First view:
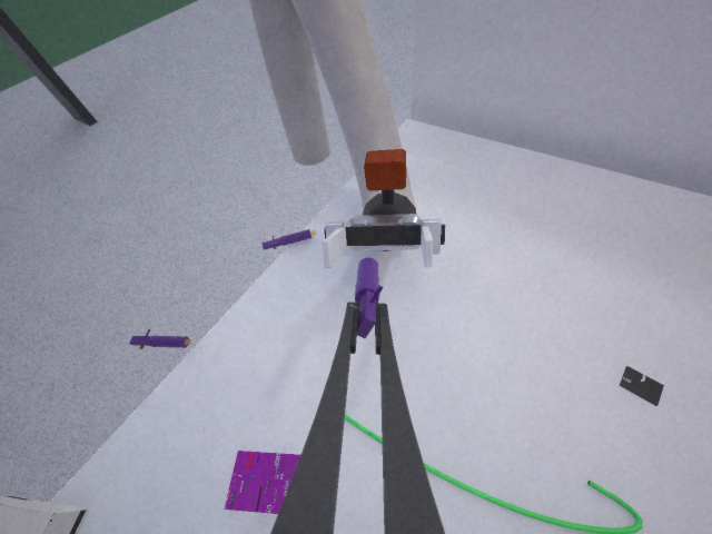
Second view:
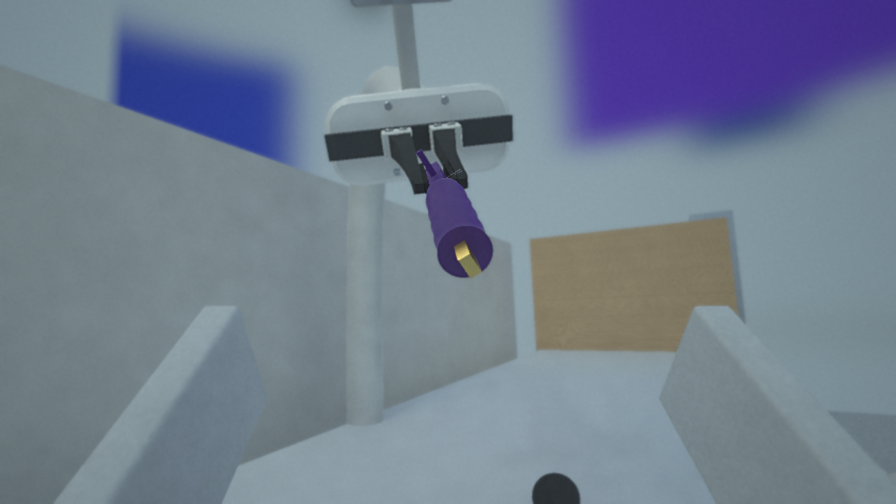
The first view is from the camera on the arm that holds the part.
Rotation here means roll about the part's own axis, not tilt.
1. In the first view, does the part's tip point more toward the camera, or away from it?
away

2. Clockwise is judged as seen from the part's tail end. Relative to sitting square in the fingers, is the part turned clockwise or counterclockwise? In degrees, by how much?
clockwise, 27°

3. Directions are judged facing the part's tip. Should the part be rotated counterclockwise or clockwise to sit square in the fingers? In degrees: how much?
clockwise, 27°
